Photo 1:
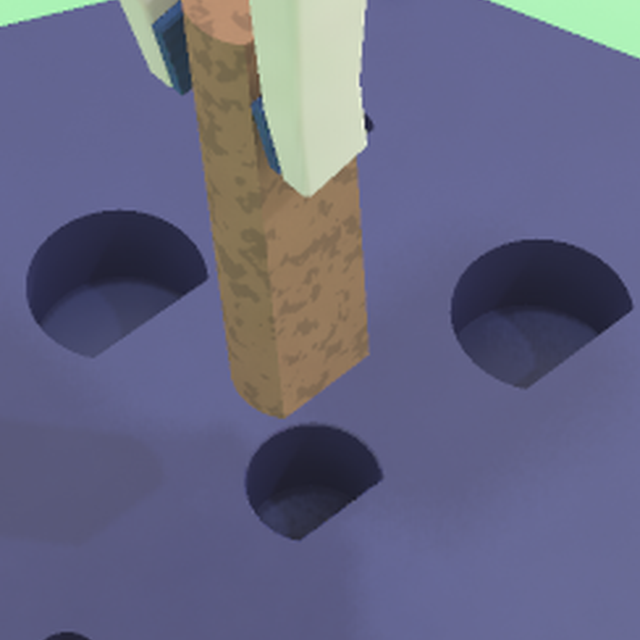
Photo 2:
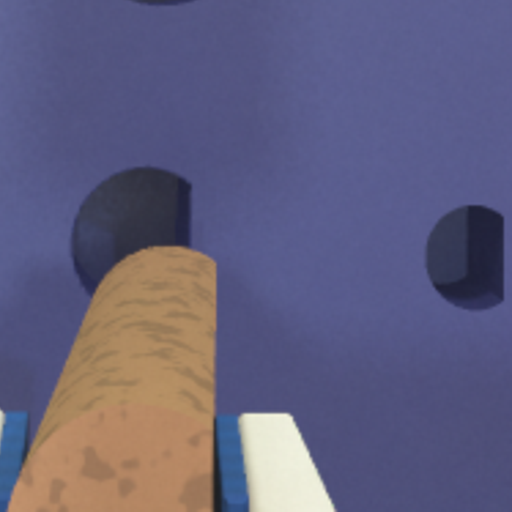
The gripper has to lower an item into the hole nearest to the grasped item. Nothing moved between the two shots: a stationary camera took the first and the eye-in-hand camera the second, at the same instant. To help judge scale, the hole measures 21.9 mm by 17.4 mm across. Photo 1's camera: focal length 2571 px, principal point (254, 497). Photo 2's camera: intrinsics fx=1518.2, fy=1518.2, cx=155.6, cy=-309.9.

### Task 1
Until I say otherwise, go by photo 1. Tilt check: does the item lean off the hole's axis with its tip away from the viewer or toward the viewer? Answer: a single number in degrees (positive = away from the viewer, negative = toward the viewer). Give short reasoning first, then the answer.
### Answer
If it were straight, the item would be seen about 34° from end-on
It's seen about 40° from end-on
Its rear end leans 40 - 34 = 6° away from the viewer, so its tip points toward the viewer
Final answer: -6
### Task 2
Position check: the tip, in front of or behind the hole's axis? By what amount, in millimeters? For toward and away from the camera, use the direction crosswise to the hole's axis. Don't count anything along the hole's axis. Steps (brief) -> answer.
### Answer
Tip at (300, 364), hole at (313, 481)
Gap along the axis ≈ 37.6 mm
Pushed straight in, it lands at (295, 495)
Its miss has a component of 14.4 px toward the viewer
Scale that way ≈ 5.41 px/mm
Offset = 14.4 / 5.41 = 2.7 mm
Final answer: 2.7 mm in front
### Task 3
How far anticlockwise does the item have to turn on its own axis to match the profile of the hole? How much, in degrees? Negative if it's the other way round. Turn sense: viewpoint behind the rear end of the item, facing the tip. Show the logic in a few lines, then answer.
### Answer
Across its tip, its midline runs from (248, 403) to (350, 326)
Matched to the hole, that would run from (246, 402) to (352, 327)
So it's rolled about 2° anticlockwise
Final answer: -2
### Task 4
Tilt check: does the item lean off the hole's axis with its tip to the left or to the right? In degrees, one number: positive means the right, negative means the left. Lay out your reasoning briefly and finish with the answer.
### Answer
Tip at (300, 364)
30 mm back along its center line: (286, 224)
If it were straight, that would be at (304, 242)
The difference has a component of 18.4 px to the left
At about 7.31 px/mm, that's 18.4 / 7.31 = 2.5 mm
Its rear end leans asin(2.5 / 30) = 5° that way, so its tip points to the right
Final answer: 5
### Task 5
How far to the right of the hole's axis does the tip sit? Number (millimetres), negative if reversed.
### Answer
-2.8
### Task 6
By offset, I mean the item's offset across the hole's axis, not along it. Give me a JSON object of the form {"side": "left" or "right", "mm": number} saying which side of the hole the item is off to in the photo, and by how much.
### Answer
{"side": "left", "mm": 2.8}
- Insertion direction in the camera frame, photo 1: [0.00, 0.51, 0.86]
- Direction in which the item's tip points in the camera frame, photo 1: [0.08, 0.59, 0.80]
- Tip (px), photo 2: (168, 332)
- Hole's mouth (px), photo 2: (145, 244)
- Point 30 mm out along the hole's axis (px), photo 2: (164, 286)
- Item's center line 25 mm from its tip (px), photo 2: (160, 384)
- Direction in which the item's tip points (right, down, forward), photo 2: [0.04, 0.19, 0.98]
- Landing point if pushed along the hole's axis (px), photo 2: (144, 272)
